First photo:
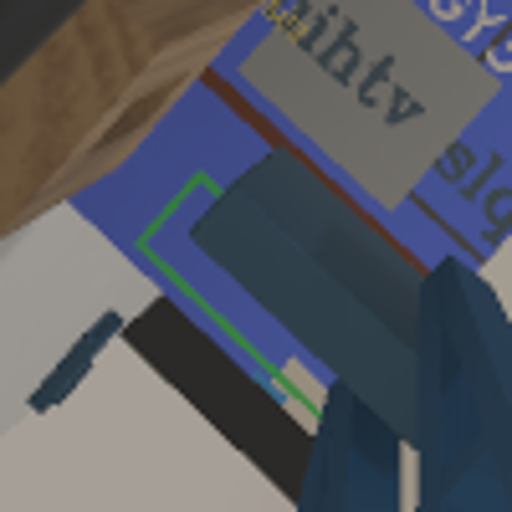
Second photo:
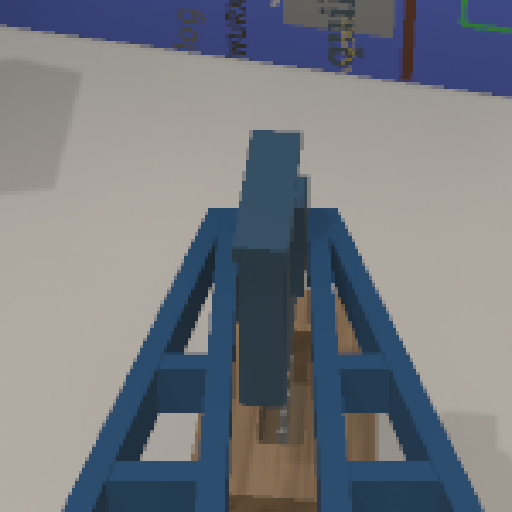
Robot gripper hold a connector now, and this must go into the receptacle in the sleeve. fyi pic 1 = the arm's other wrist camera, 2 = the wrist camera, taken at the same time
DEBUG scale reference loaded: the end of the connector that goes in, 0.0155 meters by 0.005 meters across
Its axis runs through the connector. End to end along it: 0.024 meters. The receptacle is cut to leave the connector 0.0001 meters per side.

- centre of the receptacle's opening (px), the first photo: (140, 112)
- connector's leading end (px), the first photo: (235, 186)
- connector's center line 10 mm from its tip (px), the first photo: (338, 283)
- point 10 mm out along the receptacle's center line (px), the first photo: (239, 205)
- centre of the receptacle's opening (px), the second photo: (285, 384)
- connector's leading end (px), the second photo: (269, 348)
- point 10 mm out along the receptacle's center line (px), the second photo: (285, 325)
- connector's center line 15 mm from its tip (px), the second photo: (269, 252)
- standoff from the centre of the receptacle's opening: 9.1 mm
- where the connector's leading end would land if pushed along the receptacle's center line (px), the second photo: (269, 402)
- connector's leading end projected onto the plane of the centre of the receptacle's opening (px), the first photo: (144, 101)
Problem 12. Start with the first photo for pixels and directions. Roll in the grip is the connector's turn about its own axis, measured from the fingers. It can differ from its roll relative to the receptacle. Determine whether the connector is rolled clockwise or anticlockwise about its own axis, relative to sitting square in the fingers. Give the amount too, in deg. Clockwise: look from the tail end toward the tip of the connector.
6° clockwise
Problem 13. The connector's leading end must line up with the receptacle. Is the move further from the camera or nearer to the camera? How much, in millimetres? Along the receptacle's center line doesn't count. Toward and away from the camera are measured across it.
3.0 mm further
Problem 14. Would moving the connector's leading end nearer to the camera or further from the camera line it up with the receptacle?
further
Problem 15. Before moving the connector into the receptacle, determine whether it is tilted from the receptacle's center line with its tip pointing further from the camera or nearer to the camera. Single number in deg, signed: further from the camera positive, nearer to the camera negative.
0
